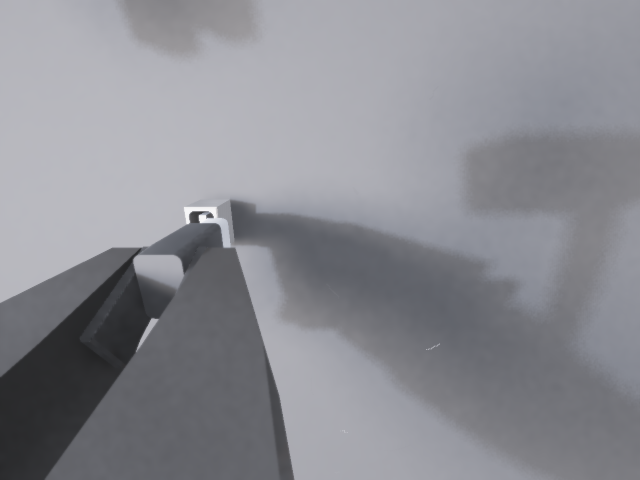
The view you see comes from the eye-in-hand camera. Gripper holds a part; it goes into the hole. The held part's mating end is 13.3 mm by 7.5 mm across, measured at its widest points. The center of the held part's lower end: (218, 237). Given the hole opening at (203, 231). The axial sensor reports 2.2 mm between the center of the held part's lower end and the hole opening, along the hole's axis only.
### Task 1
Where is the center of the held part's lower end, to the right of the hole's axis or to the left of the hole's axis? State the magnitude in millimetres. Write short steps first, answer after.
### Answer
Tip at (218, 237), hole at (203, 231)
Gap along the axis ≈ 2.2 mm
Pushed straight in, it lands at (220, 235)
Its miss has a component of 16.5 px right
Scale that way ≈ 2.98 px/mm
Offset = 16.5 / 2.98 = 5.5 mm
Final answer: right, 5.5 mm
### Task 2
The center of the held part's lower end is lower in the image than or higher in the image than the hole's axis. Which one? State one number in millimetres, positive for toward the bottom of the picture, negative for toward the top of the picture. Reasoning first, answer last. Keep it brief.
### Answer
Tip at (218, 237), hole at (203, 231)
Gap along the axis ≈ 2.2 mm
Pushed straight in, it lands at (220, 235)
Its miss has a component of 4.2 px toward the bottom of the picture
Scale that way ≈ 2.86 px/mm
Offset = 4.2 / 2.86 = 1.5 mm
Final answer: +1.5
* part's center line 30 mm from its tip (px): (171, 280)
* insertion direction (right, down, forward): [0.00, -0.33, 0.94]
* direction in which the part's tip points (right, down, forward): [-0.02, -0.32, 0.95]
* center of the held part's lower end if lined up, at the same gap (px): (200, 233)
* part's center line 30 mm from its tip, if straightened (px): (170, 281)
